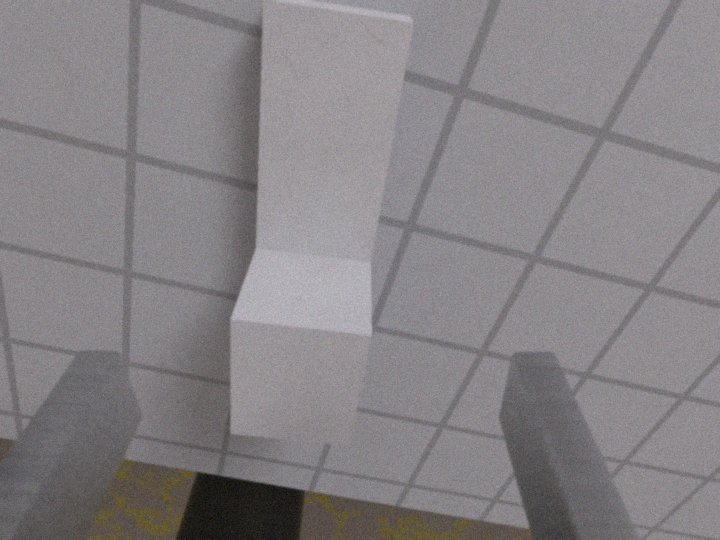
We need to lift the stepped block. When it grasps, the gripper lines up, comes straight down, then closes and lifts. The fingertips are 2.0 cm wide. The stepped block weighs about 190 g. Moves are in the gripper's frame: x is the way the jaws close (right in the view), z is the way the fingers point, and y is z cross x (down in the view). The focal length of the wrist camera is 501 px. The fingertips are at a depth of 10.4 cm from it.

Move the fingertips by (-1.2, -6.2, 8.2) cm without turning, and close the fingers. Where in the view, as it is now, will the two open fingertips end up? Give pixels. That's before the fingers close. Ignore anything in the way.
(147, 8) and (424, 6)

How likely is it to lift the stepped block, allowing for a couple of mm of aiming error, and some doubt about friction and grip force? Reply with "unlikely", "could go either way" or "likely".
unlikely

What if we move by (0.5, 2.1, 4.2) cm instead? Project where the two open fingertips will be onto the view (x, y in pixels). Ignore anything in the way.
(221, 332) and (477, 332)

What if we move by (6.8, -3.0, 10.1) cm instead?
(423, 105) and (649, 104)

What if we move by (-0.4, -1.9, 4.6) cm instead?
(168, 204) and (460, 203)

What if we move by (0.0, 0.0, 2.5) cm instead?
(172, 309) and (480, 310)

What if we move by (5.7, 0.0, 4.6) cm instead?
(395, 264) and (669, 264)

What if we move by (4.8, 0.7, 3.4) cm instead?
(363, 309) and (648, 310)

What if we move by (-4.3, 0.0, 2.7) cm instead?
(5, 306) and (308, 306)

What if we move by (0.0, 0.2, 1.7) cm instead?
(163, 337) and (486, 338)
